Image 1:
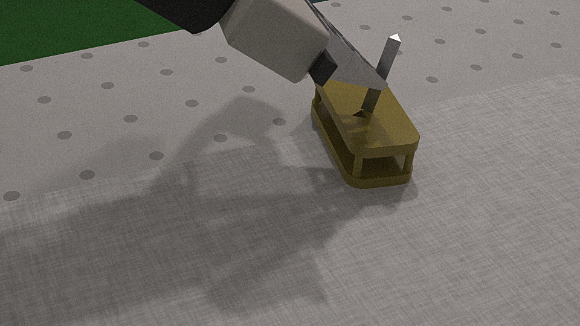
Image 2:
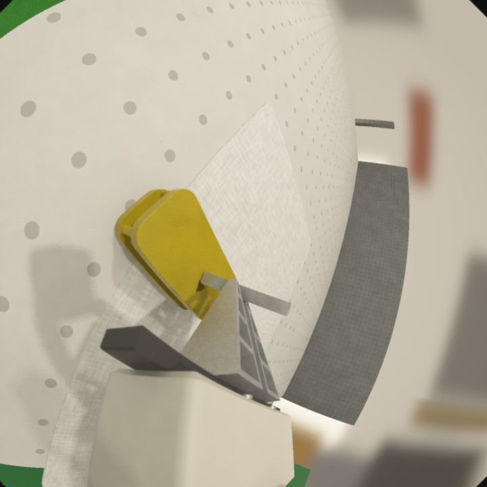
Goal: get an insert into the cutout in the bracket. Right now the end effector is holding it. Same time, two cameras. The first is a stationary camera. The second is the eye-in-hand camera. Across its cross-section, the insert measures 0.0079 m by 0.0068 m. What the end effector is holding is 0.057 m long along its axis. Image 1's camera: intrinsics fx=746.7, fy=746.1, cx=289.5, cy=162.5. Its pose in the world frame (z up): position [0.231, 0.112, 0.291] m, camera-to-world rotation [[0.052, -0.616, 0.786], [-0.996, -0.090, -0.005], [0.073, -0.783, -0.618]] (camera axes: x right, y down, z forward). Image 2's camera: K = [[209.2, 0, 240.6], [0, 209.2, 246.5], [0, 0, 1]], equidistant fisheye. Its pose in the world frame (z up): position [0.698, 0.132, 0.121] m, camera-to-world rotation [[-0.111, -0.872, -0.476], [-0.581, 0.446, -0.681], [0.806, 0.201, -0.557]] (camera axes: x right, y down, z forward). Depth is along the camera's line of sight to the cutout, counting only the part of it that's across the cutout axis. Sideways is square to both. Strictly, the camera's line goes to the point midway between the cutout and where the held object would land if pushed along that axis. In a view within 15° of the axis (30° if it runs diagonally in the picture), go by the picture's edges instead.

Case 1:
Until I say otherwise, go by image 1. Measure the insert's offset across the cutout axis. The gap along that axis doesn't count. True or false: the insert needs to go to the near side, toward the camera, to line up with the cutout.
True

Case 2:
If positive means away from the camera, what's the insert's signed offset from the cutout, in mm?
+6.1 mm

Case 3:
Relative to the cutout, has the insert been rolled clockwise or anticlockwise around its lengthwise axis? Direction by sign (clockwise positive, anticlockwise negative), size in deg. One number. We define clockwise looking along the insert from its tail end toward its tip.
1

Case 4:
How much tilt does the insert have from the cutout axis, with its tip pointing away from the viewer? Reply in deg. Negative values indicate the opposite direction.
8

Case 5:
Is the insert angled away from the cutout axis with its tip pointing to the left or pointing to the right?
left

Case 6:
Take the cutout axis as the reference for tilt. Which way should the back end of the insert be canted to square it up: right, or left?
It should be canted left.
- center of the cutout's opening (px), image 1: (360,114)
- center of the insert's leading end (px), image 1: (367,108)
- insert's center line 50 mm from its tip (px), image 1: (391,47)
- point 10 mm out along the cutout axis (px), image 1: (362,101)
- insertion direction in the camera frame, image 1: [-0.07, 0.78, 0.62]
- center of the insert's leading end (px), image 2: (204,277)
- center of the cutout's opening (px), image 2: (200,287)
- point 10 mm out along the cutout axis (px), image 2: (211,292)
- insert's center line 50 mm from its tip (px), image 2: (277,305)
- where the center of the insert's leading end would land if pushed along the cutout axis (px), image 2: (202,276)
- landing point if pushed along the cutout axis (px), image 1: (367,110)
